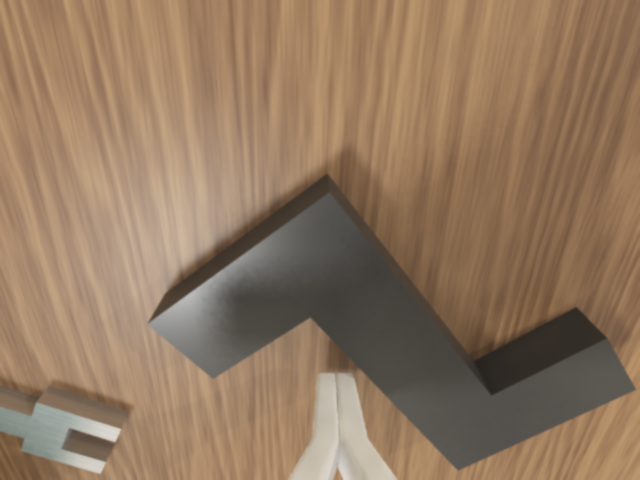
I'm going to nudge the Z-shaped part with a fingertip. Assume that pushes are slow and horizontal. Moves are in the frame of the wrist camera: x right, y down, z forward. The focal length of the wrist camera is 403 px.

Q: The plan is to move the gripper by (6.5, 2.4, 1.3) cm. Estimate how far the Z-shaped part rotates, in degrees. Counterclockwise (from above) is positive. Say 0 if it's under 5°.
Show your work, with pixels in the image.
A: The push goes from (334, 389) to (510, 440).
In the image, it goes mostly right.
The center of mass is at (401, 341). Projected to the push's height, it's at (402, 347).
The push's line passes below the center of mass.
Pushing right, below the center of mass, turns it counterclockwise.
Answer: 16
